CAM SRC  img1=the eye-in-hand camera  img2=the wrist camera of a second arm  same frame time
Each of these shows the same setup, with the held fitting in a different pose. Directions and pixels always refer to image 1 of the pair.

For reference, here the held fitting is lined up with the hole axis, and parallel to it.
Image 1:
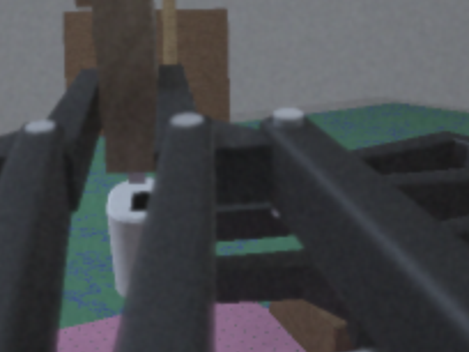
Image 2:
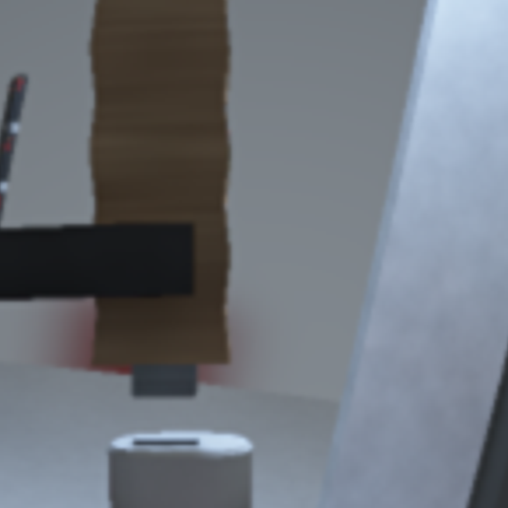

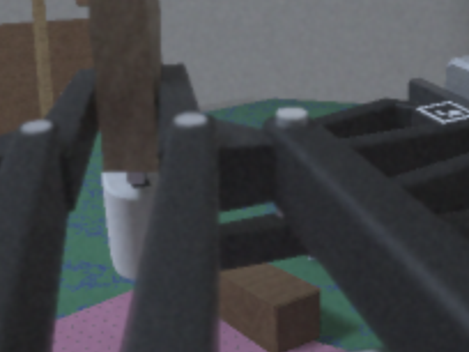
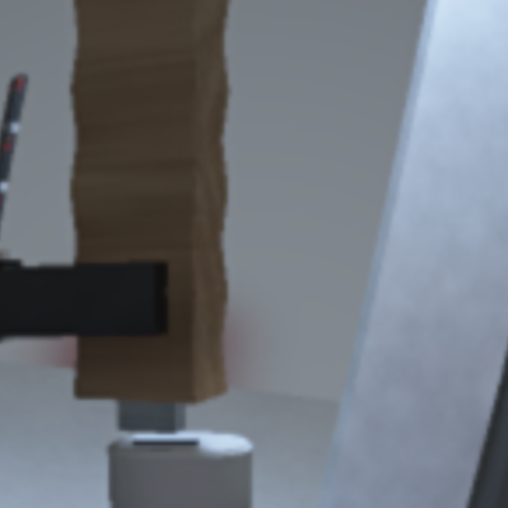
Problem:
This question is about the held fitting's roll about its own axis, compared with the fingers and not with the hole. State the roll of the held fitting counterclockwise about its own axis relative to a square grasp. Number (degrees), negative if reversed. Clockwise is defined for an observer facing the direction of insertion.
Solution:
-6

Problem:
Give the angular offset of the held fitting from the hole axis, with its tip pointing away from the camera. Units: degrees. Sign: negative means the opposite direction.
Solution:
0

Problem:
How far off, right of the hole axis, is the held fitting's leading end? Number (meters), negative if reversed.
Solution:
+0.0002

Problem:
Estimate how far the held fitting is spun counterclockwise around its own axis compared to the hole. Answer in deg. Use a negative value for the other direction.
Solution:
-19
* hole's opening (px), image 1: (138, 178)
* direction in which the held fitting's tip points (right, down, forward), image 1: [0.05, 0.97, 0.24]

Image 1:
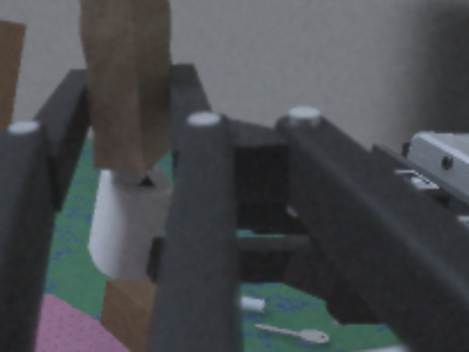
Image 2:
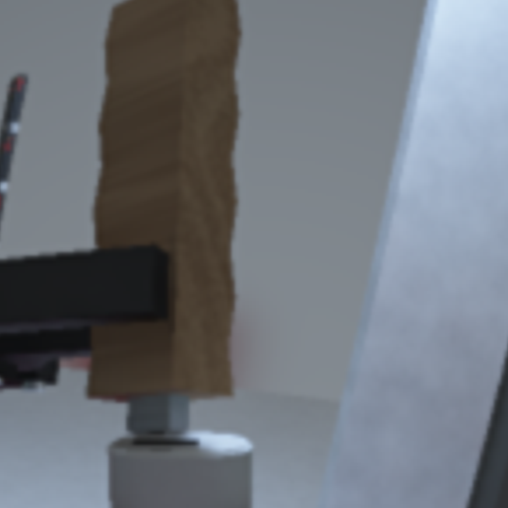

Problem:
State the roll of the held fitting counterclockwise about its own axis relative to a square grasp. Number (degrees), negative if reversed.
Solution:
-23

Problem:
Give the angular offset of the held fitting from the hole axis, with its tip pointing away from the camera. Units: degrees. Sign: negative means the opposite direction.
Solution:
+4

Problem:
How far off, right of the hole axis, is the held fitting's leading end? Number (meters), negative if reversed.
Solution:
-0.0006

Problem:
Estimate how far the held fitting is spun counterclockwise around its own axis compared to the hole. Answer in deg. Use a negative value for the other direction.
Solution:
-41
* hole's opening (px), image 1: (141, 177)
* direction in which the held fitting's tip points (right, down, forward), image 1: [0.05, 0.97, 0.25]

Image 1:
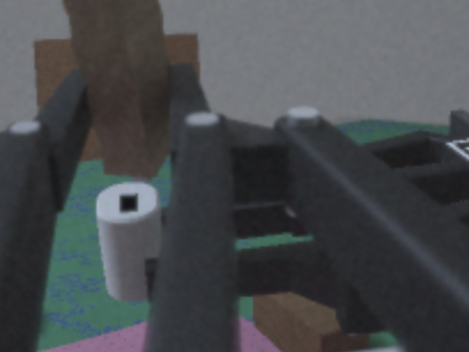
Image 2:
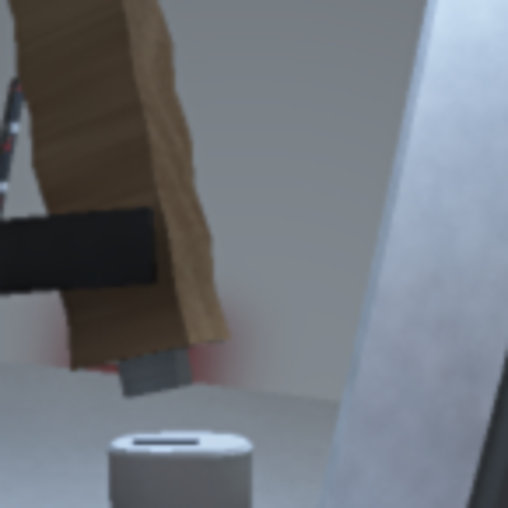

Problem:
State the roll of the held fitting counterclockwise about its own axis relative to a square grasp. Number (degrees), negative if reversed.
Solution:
-20

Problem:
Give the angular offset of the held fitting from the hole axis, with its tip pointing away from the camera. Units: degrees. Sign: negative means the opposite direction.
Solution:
+11

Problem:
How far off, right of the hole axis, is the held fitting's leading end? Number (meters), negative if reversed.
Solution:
+0.0054

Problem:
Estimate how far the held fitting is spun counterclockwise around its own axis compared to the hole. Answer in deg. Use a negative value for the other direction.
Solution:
-24
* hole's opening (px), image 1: (128, 203)
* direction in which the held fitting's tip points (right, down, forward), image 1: [0.16, 0.90, 0.40]
